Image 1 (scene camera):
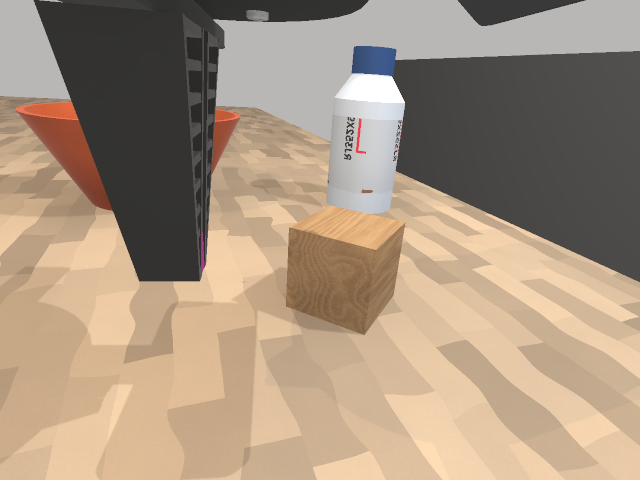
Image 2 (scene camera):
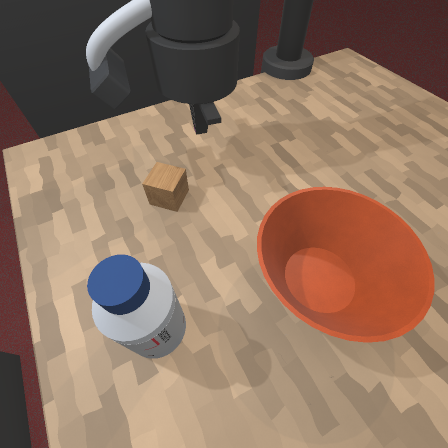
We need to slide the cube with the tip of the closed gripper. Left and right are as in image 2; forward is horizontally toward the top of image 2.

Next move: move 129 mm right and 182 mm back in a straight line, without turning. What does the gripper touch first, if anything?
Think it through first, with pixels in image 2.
Path of the gripper's tip: [200, 131] to [353, 278]
Height above the table: 41 mm to 41 mm
After 127 mm, a finger hits the bowl at [288, 194].
Answer: The bowl
